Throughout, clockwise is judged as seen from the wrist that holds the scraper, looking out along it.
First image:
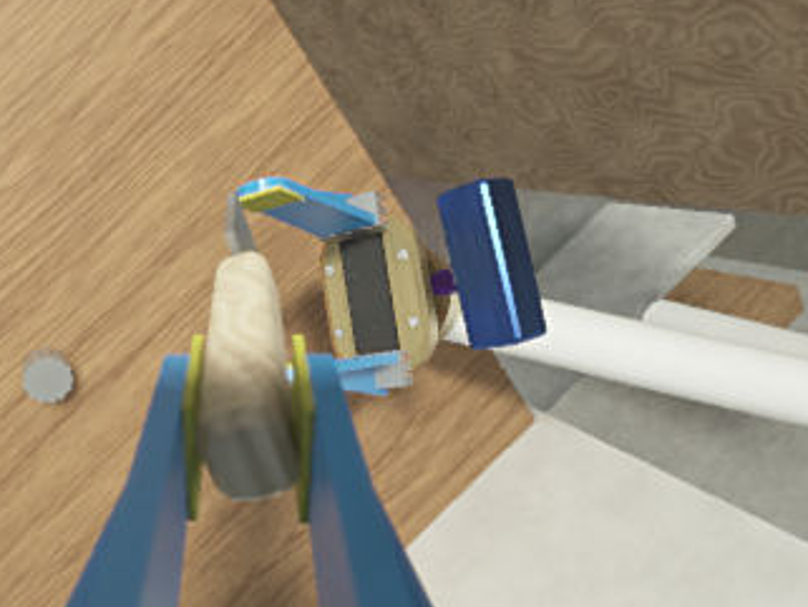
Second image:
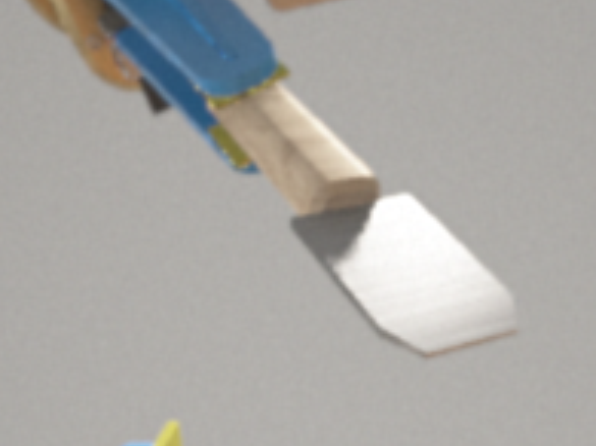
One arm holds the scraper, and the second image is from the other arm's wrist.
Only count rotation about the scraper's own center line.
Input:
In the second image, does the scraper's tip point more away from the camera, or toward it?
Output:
Toward

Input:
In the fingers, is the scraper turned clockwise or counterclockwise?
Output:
Counterclockwise
